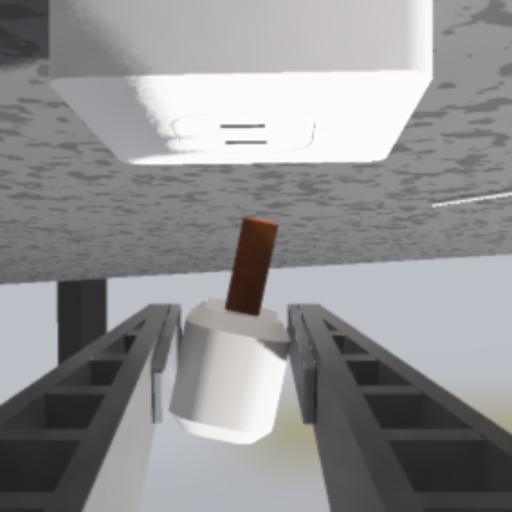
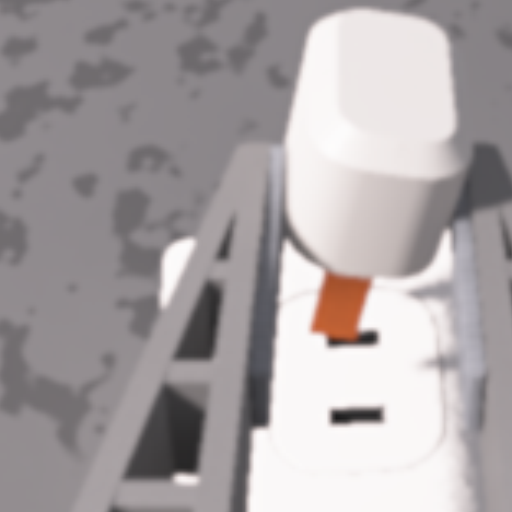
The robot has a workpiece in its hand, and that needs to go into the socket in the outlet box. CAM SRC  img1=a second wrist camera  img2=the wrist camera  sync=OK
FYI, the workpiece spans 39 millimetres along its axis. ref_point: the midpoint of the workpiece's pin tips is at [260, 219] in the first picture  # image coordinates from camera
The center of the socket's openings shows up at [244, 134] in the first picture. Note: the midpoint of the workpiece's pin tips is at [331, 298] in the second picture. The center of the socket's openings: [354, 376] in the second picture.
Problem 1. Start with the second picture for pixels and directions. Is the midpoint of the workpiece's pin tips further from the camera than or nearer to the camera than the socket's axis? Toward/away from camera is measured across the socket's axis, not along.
Further
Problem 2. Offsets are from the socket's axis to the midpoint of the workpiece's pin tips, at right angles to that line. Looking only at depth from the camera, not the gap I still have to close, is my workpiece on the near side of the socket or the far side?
It's on the far side.
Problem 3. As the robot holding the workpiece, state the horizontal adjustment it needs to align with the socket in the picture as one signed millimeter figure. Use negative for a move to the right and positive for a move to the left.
-2.8 mm
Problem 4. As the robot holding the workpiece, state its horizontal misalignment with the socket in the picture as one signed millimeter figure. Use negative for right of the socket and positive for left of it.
+2.8 mm
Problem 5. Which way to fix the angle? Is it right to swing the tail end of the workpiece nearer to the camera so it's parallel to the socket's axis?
Yes
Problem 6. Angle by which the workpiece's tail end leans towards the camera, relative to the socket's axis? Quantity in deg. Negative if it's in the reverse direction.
-8
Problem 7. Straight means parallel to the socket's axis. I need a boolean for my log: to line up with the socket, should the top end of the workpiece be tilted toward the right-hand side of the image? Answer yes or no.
no
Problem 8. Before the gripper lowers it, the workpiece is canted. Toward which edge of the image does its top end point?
Right
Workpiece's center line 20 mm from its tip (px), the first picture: [238, 326]
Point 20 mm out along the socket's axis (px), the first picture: [244, 247]
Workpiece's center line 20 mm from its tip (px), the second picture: [361, 190]
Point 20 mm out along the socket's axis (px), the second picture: [353, 295]
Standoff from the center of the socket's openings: 1.46 cm
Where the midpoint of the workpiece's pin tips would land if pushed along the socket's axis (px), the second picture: [334, 357]
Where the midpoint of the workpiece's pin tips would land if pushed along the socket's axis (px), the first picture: [260, 138]
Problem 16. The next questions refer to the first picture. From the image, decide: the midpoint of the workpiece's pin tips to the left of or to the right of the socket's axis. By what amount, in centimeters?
Right, 0.29 cm
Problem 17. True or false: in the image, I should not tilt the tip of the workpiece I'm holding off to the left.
False
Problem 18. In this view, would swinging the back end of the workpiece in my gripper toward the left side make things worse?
Yes
